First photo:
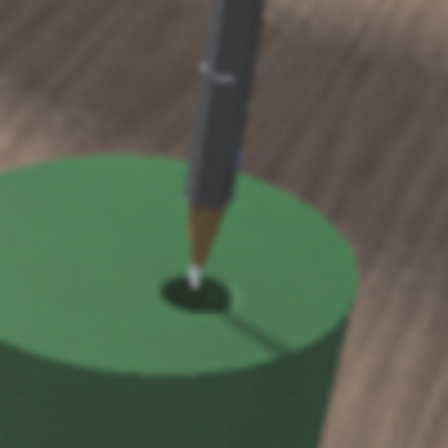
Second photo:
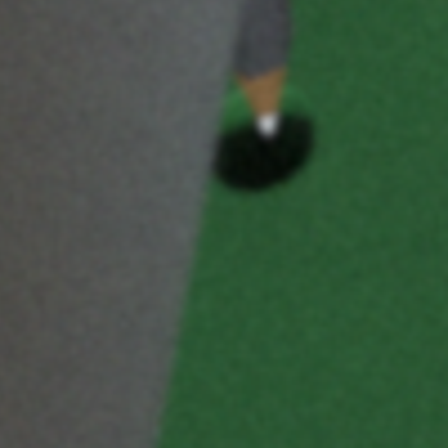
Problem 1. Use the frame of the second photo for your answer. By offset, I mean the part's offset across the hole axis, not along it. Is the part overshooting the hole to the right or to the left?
right
